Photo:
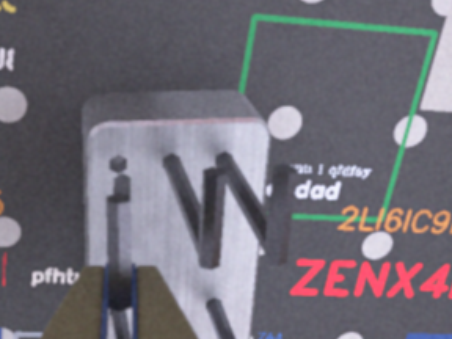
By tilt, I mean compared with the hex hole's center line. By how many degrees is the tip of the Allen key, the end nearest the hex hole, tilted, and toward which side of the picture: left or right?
6° to the right
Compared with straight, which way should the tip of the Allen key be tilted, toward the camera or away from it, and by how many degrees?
Toward the camera, 4°
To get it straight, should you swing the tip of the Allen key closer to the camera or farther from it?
closer
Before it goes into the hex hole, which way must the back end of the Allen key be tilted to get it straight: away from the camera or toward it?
The back end must be tilted 4° away from the camera.
